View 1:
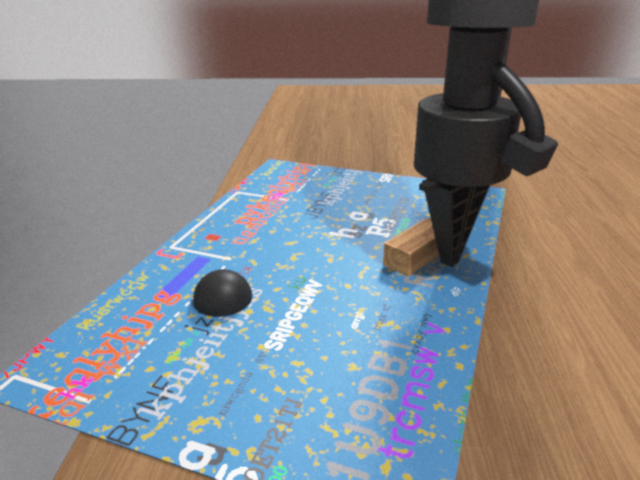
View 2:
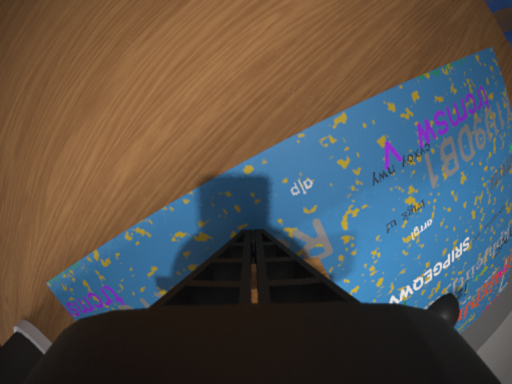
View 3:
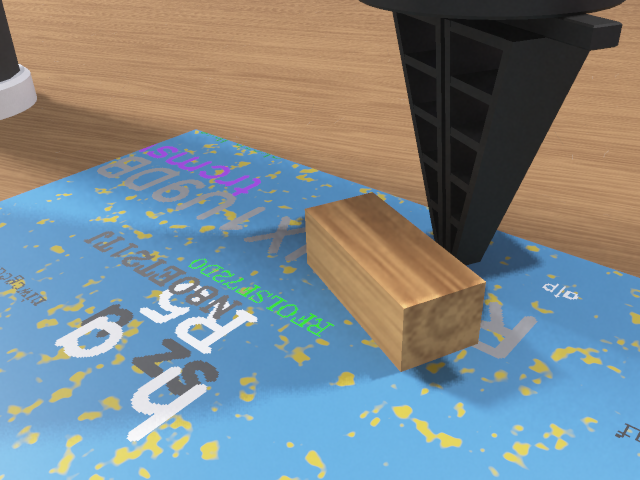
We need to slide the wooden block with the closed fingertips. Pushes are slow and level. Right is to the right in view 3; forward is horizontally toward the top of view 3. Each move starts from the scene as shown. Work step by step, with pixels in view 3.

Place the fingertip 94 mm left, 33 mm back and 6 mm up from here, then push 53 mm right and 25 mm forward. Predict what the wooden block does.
Center of mass: (385, 271)
Path: (198, 302) to (353, 258)
Looking along the push, its line passes 14 mm left of the center of mass.
Pushing on the left turns it clockwise.
Answer: It slides, and turns clockwise by about 20° (seen from above).

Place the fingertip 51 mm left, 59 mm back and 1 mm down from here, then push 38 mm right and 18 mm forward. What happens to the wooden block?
Center of mass: (385, 271)
Path: (325, 369) to (440, 329)
Looking along the push, its line passes 28 mm right of the center of mass.
Pushing on the right turns it counterclockwise.
Answer: It slides, and turns counterclockwise by about 35° (seen from above).
